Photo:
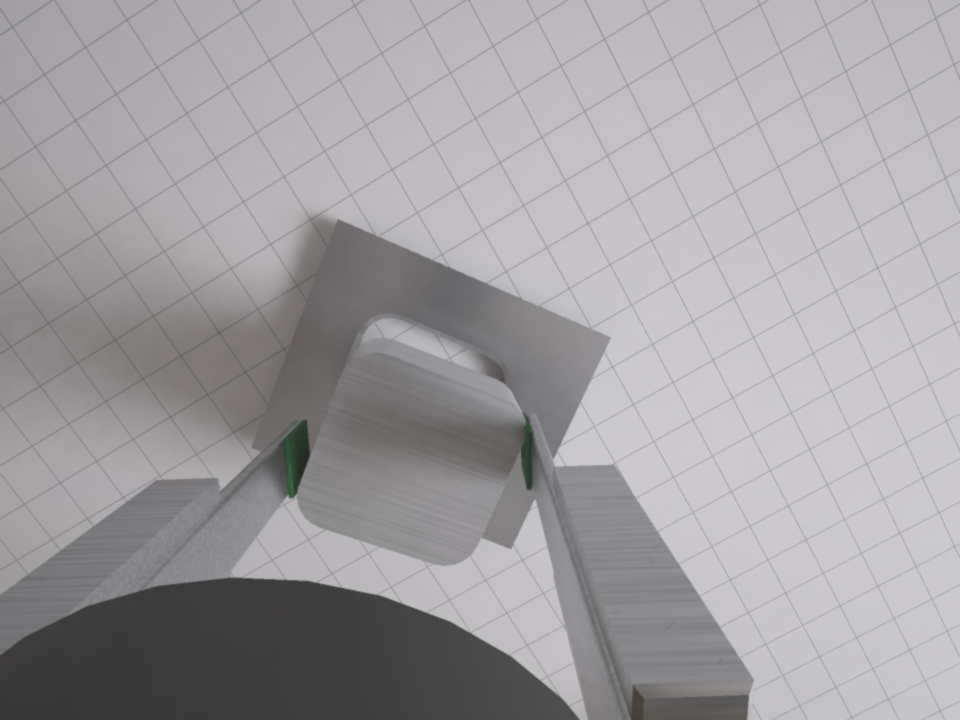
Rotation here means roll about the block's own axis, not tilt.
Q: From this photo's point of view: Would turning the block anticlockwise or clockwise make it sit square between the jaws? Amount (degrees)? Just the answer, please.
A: 24.3° anticlockwise

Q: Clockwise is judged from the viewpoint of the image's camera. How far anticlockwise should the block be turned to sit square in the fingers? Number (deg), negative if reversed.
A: 24.3
